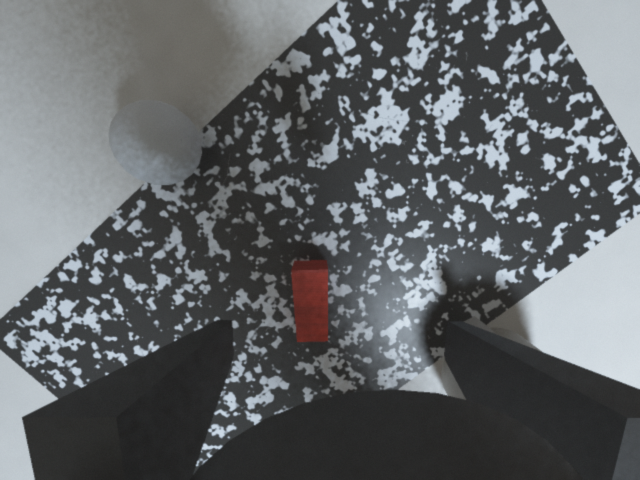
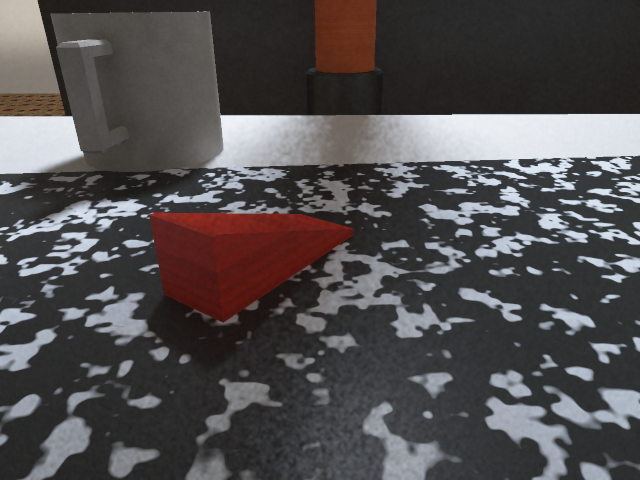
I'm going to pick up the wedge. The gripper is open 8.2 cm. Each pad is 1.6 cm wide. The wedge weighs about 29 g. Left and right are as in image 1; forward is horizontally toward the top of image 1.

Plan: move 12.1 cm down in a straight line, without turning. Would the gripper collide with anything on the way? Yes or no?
No
